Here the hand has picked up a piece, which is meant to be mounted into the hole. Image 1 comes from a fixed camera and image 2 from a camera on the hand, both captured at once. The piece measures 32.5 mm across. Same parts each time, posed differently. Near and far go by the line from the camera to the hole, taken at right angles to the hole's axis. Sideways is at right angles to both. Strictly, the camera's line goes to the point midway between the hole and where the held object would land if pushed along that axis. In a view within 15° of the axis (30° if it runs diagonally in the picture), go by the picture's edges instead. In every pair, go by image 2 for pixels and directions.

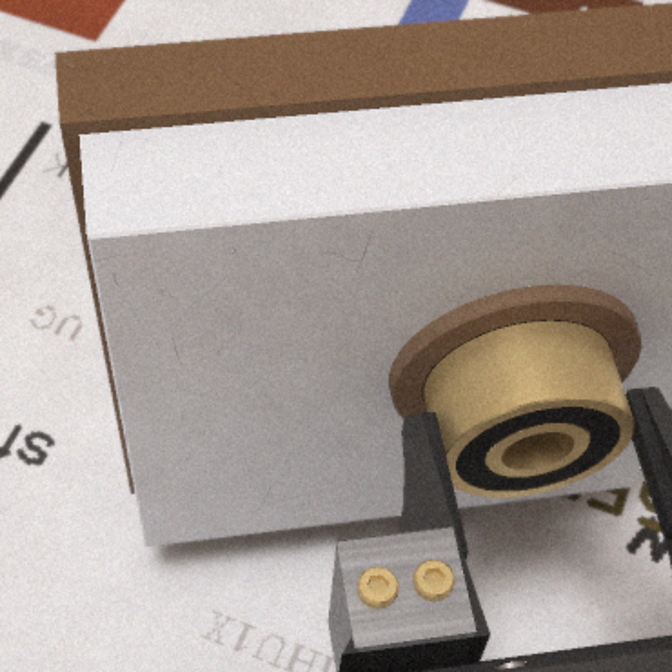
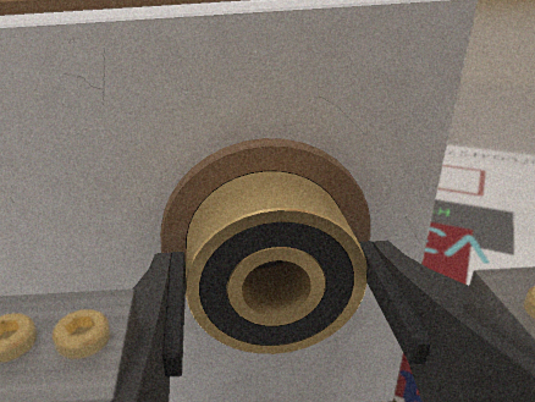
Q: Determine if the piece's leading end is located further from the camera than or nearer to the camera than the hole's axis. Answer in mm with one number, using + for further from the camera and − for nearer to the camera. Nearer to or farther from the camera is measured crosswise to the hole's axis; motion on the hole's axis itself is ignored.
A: 0
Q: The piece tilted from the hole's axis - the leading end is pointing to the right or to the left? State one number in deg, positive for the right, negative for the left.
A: 0
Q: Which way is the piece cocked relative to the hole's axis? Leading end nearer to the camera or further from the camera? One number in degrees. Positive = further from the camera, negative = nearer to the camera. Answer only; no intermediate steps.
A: 0
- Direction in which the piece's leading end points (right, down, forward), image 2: [-0.02, -0.49, 0.87]
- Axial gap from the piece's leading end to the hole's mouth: 0 mm

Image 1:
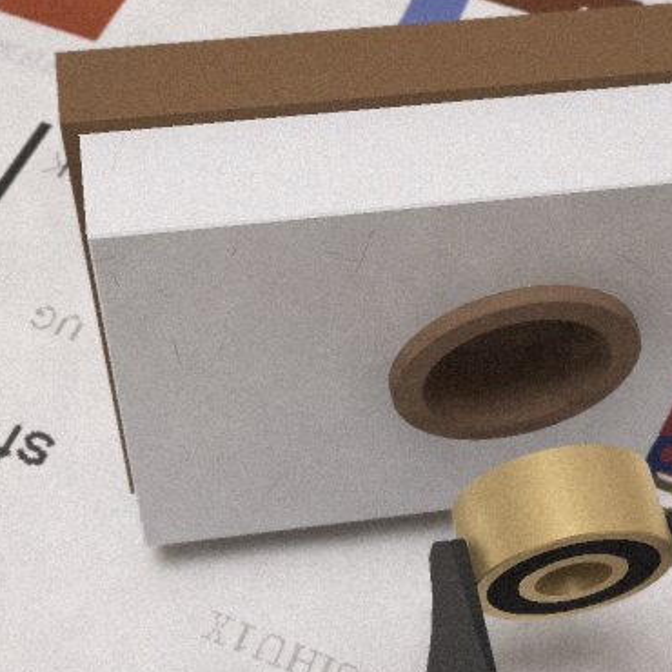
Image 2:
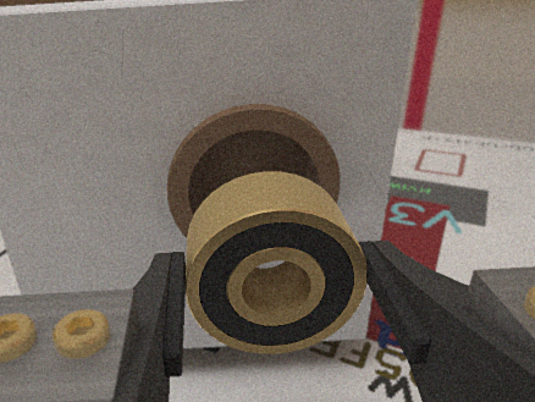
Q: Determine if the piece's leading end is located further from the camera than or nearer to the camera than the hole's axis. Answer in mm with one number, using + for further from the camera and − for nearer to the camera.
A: 0
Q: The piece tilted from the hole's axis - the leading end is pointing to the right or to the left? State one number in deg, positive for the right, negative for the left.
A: 0
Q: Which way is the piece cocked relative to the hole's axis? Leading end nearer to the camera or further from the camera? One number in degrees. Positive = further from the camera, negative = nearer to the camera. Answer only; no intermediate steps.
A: 0
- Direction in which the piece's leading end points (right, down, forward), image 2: [-0.02, -0.49, 0.87]
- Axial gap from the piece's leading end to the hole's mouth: 23 mm

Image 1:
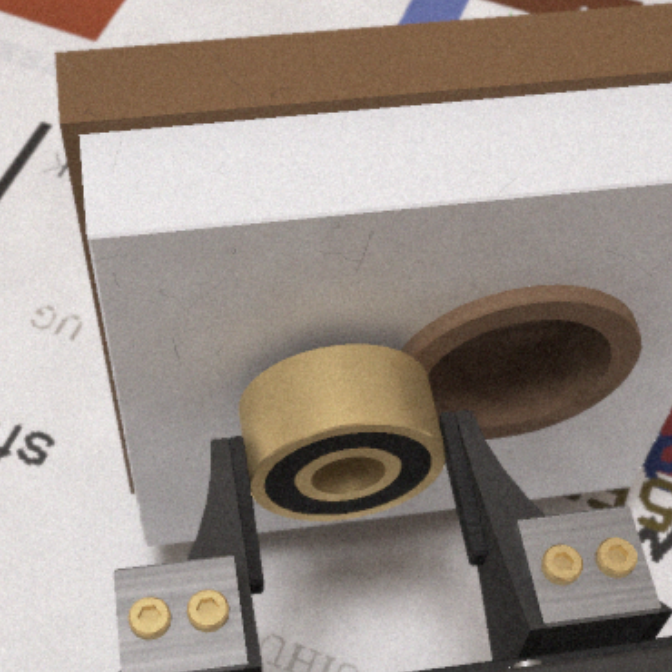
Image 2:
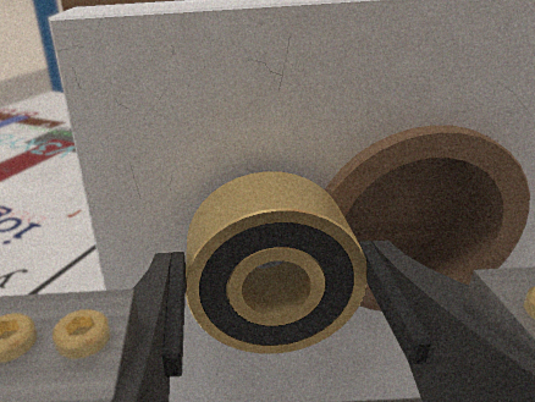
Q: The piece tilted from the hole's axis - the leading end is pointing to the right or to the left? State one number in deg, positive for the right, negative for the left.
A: 0
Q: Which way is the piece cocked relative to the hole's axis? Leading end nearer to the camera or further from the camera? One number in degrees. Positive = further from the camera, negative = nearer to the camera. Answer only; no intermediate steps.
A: 0
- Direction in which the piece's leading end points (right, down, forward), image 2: [-0.02, -0.49, 0.87]
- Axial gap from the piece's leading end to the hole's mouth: 0 mm

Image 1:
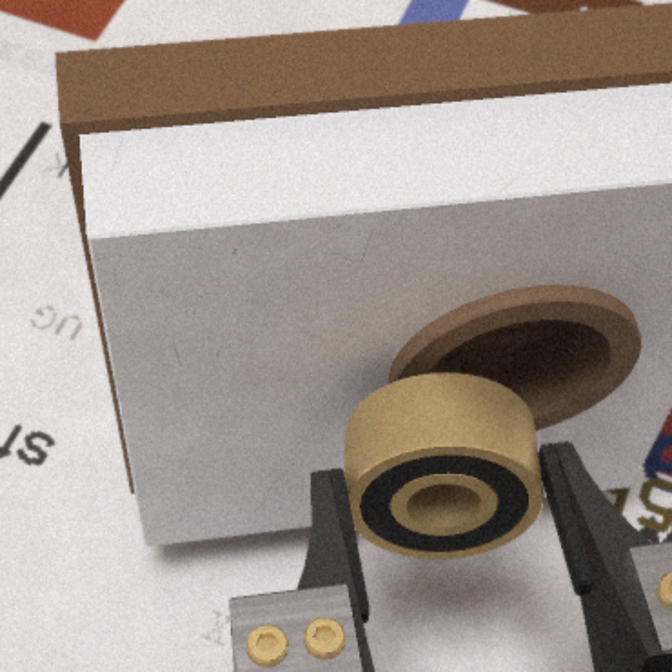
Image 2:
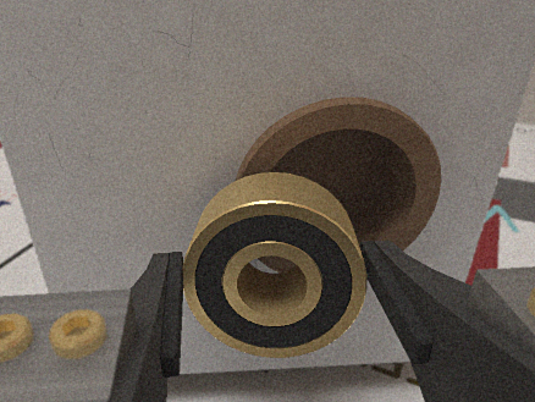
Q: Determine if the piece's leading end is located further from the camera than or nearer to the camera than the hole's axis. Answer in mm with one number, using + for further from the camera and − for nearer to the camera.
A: 1
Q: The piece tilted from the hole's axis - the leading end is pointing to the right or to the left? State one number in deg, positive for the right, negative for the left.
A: 6
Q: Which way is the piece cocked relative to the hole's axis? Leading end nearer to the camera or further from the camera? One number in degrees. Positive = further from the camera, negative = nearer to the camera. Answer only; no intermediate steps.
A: 11
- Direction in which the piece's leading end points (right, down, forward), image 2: [0.15, -0.40, 0.90]
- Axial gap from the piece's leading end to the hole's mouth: 6 mm

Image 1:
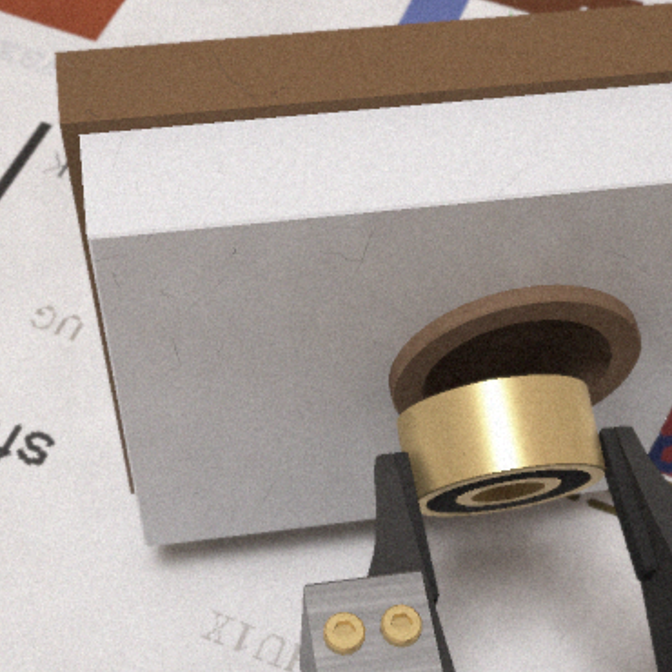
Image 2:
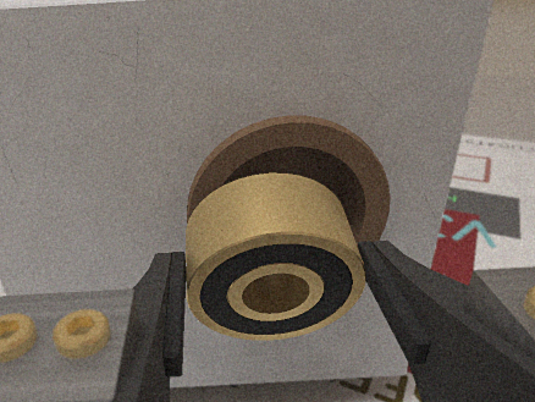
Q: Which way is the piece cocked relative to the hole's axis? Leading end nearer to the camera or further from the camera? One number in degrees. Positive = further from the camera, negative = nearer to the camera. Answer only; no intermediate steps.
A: -14
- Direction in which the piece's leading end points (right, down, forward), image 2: [-0.04, -0.70, 0.71]
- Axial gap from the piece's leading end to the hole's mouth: 5 mm
